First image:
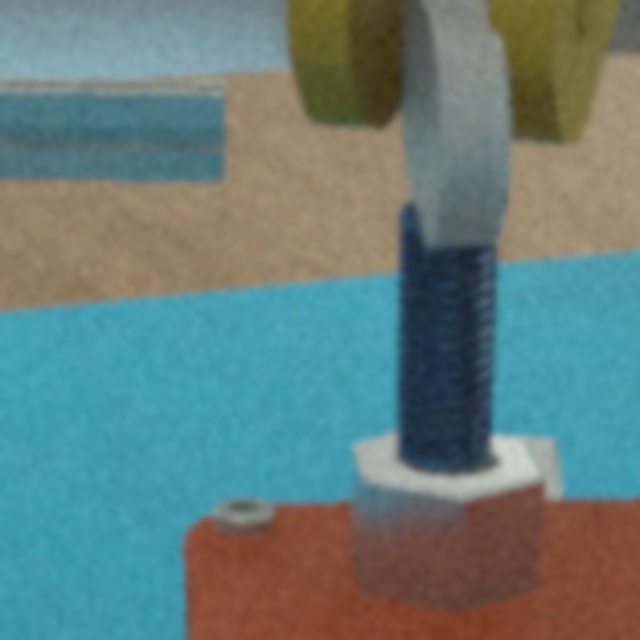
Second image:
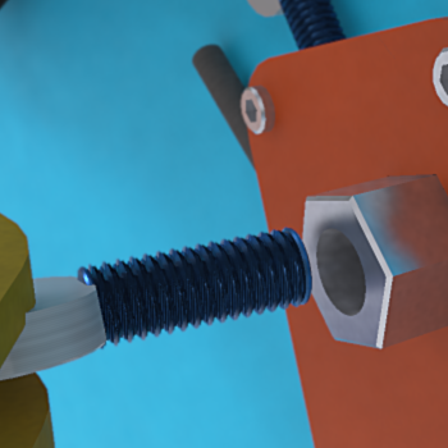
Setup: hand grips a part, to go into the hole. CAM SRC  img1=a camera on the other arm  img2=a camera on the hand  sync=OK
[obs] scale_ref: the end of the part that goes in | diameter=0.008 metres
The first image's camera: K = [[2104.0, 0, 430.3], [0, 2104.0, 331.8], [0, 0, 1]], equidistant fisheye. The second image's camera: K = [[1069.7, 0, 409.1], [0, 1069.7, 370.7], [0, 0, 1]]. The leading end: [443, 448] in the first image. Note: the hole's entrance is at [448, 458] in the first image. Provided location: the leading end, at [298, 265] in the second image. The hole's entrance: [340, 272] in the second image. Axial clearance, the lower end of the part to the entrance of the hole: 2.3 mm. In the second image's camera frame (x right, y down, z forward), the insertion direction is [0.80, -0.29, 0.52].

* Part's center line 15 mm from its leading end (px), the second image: [148, 296]
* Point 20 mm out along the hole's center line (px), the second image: [149, 328]
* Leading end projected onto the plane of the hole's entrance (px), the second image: [317, 260]
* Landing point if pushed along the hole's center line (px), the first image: [442, 475]
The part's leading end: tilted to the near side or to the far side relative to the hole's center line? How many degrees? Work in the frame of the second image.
8° to the near side
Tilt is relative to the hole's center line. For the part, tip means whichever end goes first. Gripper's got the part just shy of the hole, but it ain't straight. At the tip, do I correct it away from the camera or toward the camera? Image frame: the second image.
Away
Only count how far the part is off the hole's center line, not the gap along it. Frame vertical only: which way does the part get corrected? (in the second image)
Toward the bottom
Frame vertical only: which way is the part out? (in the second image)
Toward the top
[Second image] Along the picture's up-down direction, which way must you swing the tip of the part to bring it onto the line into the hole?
Upward
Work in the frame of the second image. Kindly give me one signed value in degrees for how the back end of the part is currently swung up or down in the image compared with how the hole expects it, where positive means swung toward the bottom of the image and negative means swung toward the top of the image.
-4°
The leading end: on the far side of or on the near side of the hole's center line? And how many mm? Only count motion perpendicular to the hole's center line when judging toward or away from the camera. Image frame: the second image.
3.7 mm to the far side
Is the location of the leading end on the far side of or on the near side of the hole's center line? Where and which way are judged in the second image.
Far side
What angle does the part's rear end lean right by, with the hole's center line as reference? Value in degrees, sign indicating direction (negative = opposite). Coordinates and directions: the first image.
-1
